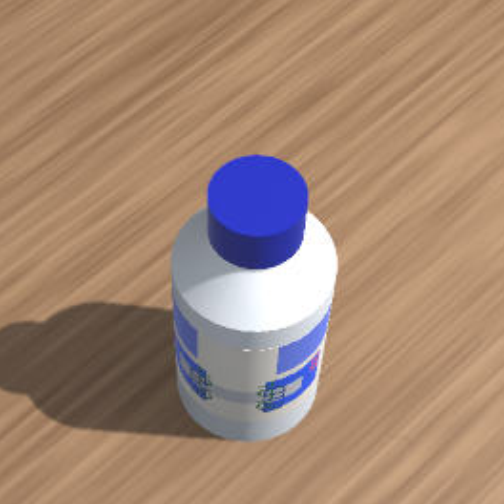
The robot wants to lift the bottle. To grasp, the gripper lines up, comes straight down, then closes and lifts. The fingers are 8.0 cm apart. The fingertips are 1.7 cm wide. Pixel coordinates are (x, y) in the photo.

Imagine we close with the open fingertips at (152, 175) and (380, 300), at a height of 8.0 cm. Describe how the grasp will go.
It's held firmly, and lifts cleanly.
